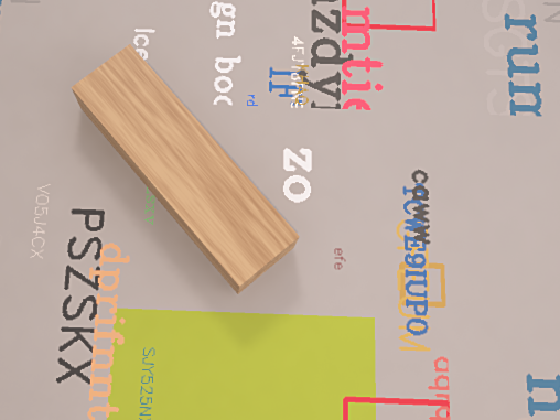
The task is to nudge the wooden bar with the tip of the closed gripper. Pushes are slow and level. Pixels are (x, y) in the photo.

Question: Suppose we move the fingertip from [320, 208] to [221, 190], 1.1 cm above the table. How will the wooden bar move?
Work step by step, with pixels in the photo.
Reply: In the photo, it goes mostly left.
The center of mass is at [183, 168].
The push's line passes below the center of mass.
Pushing left, below the center of mass, turns it clockwise.
Answer: It slides, and turns clockwise by about 15° (seen from above).
